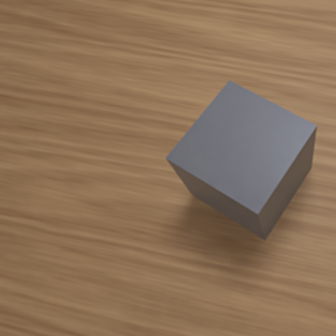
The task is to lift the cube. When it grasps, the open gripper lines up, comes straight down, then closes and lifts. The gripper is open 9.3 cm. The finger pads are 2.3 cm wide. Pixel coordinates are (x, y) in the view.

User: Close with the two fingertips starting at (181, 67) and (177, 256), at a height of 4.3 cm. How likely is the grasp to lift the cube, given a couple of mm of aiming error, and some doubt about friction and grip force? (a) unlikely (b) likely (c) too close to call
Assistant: a
